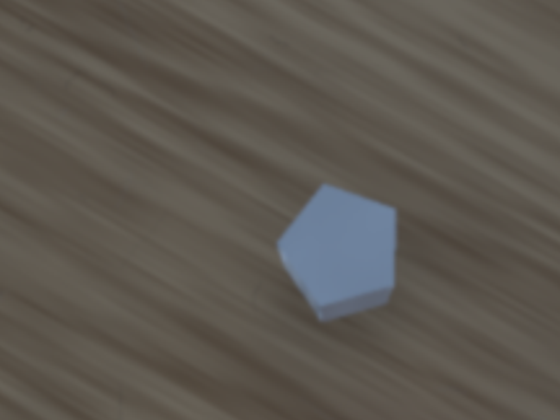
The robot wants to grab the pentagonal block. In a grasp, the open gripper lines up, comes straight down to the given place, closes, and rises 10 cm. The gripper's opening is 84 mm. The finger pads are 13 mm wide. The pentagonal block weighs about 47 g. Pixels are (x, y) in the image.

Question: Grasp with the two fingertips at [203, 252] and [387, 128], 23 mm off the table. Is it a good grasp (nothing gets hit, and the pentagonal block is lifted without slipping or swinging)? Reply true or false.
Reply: false
